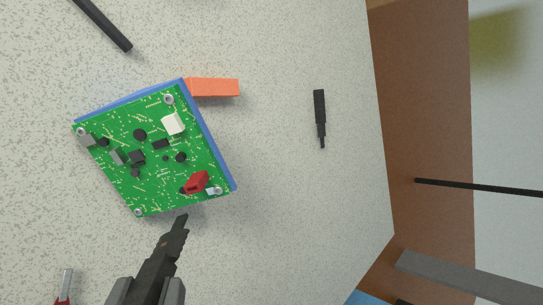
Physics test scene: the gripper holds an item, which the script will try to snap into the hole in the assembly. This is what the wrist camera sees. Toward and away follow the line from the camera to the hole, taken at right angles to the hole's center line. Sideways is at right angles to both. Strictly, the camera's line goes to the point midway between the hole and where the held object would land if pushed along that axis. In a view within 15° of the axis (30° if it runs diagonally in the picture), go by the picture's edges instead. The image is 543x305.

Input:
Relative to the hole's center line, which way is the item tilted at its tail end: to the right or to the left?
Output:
right
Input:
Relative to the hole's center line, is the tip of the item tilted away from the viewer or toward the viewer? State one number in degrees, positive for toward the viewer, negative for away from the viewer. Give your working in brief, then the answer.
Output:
If it were straight, the item would be seen about 46° from end-on
It's seen about 41° from end-on
Its tail end leans 46 - 41 = 5° toward the viewer, so its tip points away from the viewer
Answer: -5
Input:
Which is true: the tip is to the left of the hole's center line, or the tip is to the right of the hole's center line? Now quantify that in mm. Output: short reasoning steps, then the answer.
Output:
Tip at (183, 215), hole at (192, 189)
Gap along the axis ≈ 22.9 mm
Pushed straight in, it lands at (197, 190)
Its miss has a component of 4.9 px to the right
Scale that way ≈ 1.7 px/mm
Offset = 4.9 / 1.7 = 2.9 mm
Answer: 2.9 mm right
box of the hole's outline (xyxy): [186, 186, 198, 192]
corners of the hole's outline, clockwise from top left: (186, 189), (196, 186), (198, 189), (188, 192)
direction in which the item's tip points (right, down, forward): [0.00, -0.42, 0.91]
